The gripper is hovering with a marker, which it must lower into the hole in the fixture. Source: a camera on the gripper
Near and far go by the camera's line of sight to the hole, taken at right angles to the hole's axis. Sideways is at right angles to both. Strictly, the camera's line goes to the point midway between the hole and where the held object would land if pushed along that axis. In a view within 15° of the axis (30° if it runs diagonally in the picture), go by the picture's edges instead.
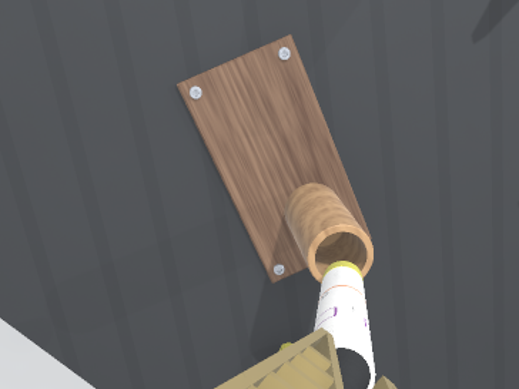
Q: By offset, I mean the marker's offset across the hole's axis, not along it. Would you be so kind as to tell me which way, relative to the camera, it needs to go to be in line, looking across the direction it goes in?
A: Toward the camera

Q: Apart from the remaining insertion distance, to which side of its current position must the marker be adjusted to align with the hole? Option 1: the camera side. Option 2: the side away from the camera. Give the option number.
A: 1

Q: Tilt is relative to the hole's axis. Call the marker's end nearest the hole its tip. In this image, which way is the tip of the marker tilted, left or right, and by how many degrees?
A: Right, 5 degrees

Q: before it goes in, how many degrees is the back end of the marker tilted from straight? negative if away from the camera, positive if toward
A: +17°

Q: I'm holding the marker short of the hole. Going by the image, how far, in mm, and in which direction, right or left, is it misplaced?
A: 3.8 mm, left

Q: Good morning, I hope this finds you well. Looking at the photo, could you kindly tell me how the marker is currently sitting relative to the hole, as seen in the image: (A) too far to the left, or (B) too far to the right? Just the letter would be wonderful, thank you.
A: A

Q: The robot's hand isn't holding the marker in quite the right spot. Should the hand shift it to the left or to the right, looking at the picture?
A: It should shift it to the right.
